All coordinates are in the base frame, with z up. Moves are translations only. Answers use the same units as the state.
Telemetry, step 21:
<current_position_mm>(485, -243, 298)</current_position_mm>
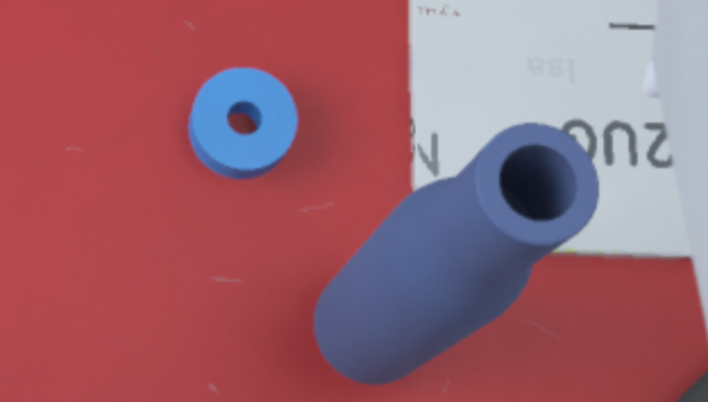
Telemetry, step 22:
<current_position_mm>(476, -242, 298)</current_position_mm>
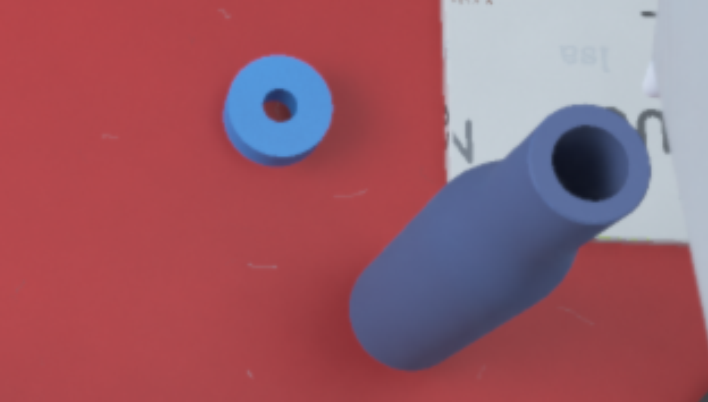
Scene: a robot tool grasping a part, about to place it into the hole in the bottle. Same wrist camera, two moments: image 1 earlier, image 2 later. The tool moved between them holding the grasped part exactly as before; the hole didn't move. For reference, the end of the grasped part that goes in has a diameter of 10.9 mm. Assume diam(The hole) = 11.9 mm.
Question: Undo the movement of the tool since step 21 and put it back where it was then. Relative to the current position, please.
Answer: (9, -1, 0)
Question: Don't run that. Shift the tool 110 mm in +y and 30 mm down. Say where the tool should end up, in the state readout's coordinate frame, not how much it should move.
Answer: (476, -132, 268)
